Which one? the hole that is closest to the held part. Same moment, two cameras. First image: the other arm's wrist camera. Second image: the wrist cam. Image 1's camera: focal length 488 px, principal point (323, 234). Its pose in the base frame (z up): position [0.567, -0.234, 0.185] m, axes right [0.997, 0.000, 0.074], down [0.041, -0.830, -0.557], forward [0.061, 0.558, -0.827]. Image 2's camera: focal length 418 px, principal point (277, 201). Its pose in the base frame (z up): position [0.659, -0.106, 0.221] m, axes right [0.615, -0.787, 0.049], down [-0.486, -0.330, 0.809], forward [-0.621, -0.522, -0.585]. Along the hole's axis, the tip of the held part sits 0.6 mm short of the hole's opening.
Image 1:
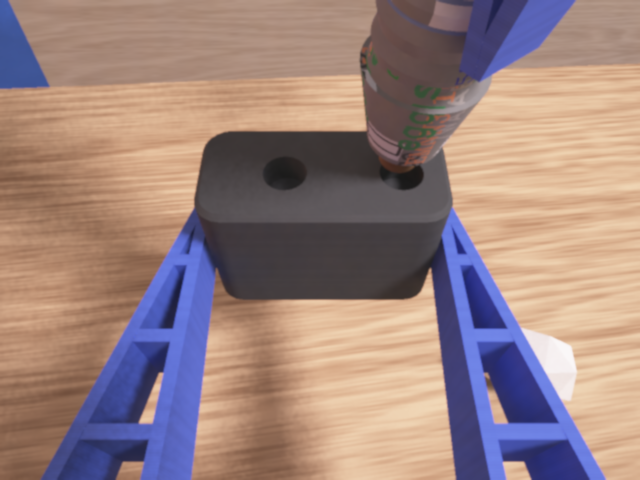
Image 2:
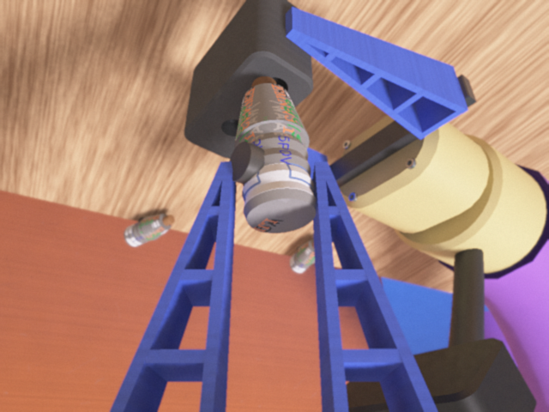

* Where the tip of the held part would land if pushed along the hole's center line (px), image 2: (264, 84)
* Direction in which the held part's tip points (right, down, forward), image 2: [-0.11, -0.85, 0.52]

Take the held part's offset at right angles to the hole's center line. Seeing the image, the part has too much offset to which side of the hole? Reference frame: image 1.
The left

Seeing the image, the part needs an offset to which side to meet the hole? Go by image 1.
The right

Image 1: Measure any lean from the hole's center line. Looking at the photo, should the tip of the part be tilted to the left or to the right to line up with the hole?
To the right.

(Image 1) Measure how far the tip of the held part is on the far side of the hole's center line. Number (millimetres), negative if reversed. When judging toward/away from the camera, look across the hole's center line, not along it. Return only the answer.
4

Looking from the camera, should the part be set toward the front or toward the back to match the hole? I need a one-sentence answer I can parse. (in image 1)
It should be set toward the front.
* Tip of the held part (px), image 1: (397, 157)

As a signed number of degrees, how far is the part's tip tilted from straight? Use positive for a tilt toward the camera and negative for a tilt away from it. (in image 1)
-4.5°
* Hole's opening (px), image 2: (274, 88)
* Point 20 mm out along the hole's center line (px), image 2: (274, 133)
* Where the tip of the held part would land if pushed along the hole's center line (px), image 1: (397, 159)
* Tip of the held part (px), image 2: (264, 85)
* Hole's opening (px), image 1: (401, 173)
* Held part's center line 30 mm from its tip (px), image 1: (432, 43)
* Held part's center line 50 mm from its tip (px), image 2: (281, 215)
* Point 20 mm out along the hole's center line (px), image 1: (416, 98)

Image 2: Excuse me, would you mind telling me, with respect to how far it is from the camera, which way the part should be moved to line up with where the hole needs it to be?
Farther from the camera

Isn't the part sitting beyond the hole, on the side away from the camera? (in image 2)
No
